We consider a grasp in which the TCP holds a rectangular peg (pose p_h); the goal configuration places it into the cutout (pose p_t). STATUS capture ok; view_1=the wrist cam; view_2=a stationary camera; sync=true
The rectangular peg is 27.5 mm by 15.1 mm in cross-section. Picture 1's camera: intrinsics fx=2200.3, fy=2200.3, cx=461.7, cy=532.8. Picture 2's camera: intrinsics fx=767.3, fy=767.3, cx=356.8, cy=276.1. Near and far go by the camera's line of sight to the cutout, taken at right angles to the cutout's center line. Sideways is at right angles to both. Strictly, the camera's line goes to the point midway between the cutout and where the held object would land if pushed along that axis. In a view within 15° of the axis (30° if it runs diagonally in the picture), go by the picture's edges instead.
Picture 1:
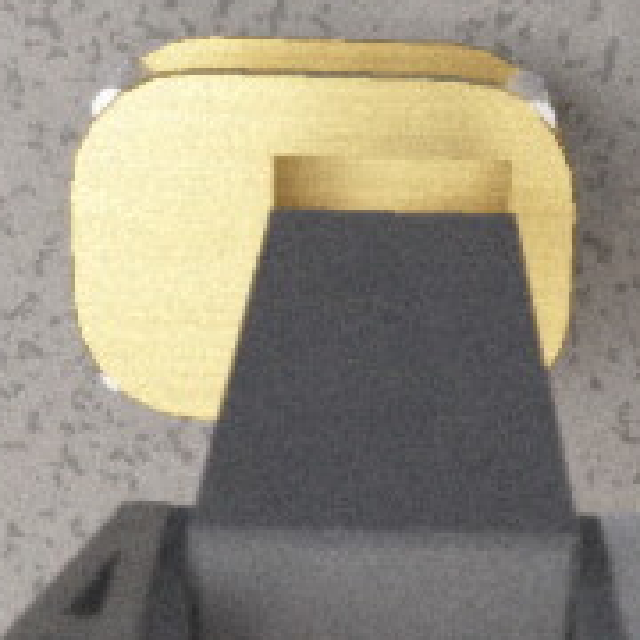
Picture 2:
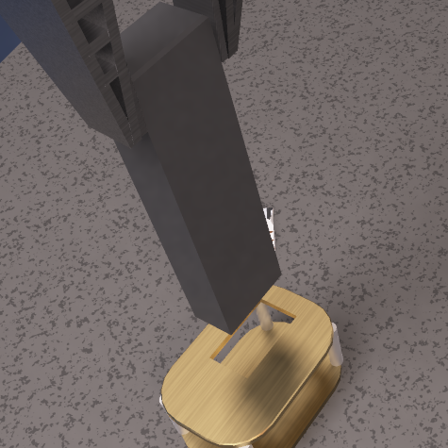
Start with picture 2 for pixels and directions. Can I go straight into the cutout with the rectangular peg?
Yes. It's lined up and straight, so guide it straight in.
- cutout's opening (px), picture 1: (390, 225)
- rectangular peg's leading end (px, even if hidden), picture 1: (391, 274)
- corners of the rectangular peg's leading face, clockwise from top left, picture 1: (277, 213), (507, 219), (503, 334), (277, 328)
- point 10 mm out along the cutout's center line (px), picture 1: (390, 245)
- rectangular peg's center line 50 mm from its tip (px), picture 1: (388, 414)
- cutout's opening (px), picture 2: (253, 336)
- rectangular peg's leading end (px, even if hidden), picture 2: (239, 296)
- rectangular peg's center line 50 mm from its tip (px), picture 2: (200, 190)
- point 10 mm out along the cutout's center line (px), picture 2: (247, 320)
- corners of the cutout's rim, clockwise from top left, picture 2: (259, 297), (296, 315), (247, 378), (209, 357)
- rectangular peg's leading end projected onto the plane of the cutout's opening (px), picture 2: (253, 336)
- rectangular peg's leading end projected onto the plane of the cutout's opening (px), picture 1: (392, 225)
